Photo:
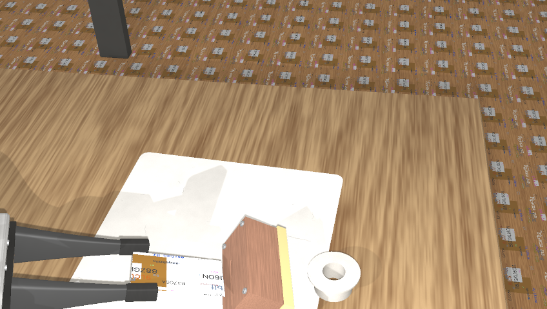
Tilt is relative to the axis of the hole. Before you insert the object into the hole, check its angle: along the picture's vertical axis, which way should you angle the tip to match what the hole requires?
Down

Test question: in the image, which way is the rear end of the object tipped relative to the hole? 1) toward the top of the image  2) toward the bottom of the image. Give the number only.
2

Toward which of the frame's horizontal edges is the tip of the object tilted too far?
Toward the top edge

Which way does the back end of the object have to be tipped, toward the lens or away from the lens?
Toward the lens
